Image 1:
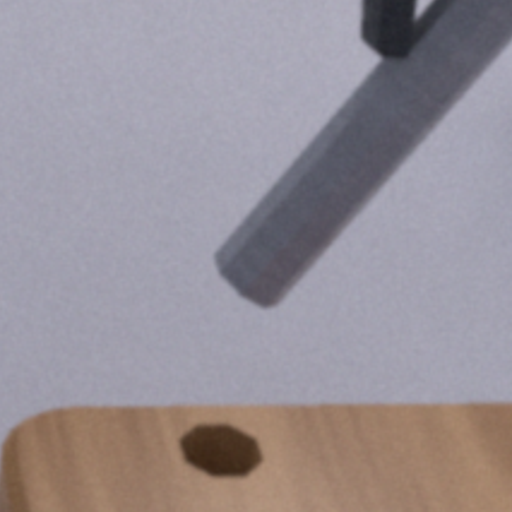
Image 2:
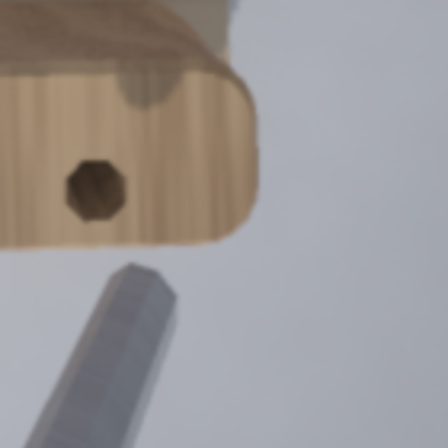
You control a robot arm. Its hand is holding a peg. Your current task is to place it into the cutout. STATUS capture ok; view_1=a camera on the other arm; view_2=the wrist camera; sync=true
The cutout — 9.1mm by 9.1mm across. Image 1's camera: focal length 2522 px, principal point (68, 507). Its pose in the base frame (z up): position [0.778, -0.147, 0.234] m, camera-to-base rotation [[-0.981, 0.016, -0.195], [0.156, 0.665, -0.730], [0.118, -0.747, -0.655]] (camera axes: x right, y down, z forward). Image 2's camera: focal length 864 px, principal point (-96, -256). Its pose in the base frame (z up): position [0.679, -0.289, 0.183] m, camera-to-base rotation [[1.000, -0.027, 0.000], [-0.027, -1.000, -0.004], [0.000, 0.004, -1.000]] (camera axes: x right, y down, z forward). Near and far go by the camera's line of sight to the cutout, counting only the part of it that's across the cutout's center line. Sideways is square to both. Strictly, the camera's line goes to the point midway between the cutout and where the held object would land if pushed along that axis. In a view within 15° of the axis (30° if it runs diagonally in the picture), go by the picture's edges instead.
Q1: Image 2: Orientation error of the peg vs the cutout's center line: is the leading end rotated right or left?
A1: right
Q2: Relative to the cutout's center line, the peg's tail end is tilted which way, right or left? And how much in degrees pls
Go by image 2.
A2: 28° left
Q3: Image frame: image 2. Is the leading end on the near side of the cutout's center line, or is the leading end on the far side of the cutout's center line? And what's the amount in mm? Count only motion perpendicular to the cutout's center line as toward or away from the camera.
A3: 1.5 mm to the far side
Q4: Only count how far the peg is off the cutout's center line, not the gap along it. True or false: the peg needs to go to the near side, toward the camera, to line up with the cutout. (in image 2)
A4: True
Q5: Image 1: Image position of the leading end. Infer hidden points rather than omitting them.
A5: (245, 280)
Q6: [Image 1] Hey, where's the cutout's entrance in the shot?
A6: (221, 450)
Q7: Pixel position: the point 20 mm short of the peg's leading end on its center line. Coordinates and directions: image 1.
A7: (364, 143)
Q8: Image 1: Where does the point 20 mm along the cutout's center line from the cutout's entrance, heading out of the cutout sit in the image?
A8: (250, 308)
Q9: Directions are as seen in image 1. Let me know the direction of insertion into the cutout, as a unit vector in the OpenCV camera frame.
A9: [-0.12, 0.75, 0.65]
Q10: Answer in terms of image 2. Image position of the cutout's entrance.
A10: (95, 190)
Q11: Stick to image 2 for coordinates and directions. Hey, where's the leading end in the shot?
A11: (143, 298)
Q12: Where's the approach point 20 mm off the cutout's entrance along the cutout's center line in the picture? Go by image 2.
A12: (131, 273)
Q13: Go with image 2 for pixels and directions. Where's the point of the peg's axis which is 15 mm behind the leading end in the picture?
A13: (108, 381)
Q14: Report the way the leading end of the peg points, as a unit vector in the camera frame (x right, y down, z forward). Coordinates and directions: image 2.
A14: [0.49, -0.03, 0.87]
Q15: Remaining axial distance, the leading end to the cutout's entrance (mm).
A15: 22.7 mm
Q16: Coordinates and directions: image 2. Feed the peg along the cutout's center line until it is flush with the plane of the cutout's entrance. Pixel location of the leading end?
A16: (101, 199)
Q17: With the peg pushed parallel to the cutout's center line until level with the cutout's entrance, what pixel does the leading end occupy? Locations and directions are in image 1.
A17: (212, 442)
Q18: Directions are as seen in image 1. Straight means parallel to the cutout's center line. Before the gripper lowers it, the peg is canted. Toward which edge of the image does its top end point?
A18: Right
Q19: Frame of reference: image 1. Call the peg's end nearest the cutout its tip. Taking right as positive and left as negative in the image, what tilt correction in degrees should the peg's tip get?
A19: 28°
